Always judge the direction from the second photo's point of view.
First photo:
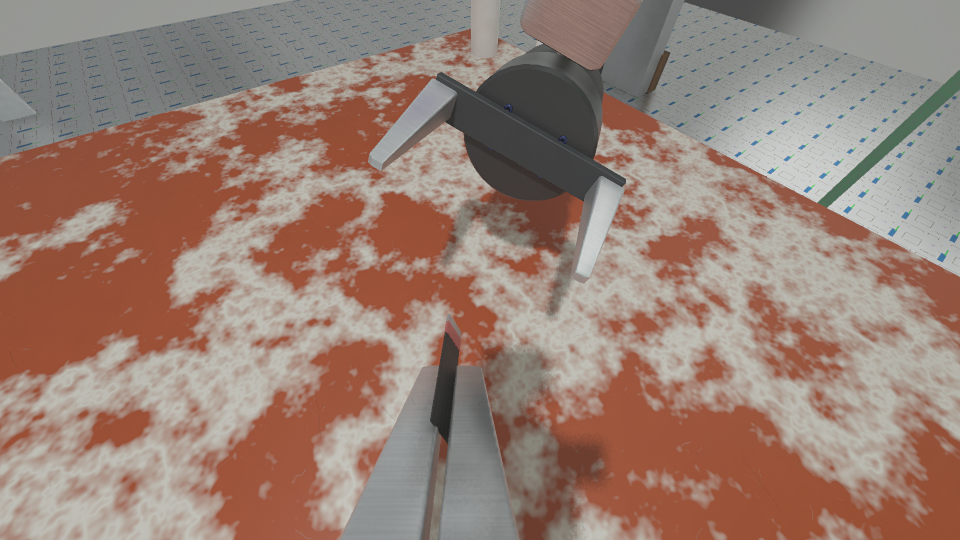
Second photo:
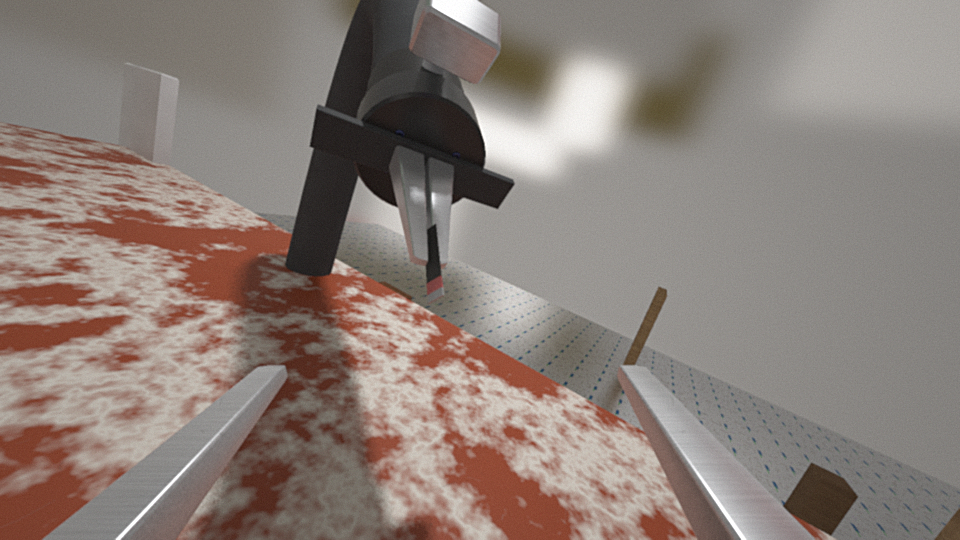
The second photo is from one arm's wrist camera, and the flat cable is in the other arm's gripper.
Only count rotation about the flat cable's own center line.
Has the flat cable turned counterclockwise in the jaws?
No
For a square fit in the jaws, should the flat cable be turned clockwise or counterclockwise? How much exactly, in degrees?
Counterclockwise, 27°
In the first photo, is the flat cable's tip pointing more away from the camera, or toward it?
Away
